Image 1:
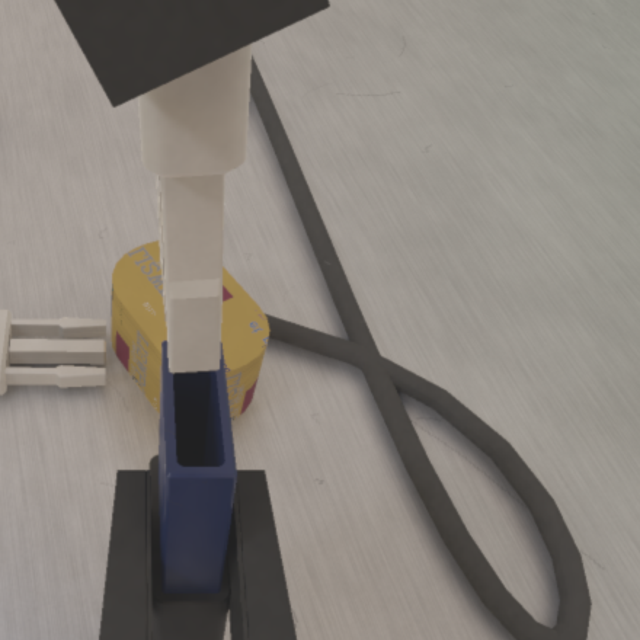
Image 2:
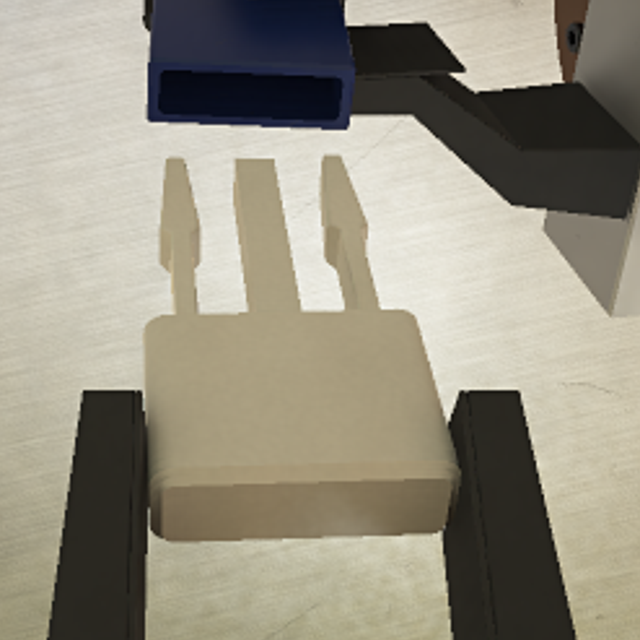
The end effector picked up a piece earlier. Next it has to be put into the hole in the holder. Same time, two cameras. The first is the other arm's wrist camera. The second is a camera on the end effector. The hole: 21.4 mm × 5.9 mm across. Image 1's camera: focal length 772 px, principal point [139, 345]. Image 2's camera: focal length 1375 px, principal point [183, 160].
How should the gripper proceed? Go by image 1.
Swing the piece's tail end 2.9 degrees right and 4.0 degrees away from the camera, pivoting on its tip. Move the piece 0.2 cm right. Then slide it straight in.
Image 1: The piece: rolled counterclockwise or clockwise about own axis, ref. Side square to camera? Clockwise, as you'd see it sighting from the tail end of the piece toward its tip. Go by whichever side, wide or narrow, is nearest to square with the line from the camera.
counterclockwise
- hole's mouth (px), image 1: [196, 400]
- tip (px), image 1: [187, 310]
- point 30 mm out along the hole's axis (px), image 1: [211, 203]
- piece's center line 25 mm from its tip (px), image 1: [185, 117]
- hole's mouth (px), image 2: [250, 95]
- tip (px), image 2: [252, 177]
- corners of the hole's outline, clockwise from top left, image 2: [159, 69], [343, 77], [339, 121], [158, 114]
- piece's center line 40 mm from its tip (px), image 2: [295, 447]
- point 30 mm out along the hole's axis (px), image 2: [258, 238]
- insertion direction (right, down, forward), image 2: [0.01, -0.51, 0.86]
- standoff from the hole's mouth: 1.5 cm
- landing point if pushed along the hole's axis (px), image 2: [249, 109]
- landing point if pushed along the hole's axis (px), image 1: [182, 400]
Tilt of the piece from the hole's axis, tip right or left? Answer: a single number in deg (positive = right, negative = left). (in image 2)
-3.3
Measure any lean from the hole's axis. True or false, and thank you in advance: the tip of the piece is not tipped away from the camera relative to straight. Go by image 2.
True
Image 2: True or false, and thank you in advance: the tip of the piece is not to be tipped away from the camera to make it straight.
False
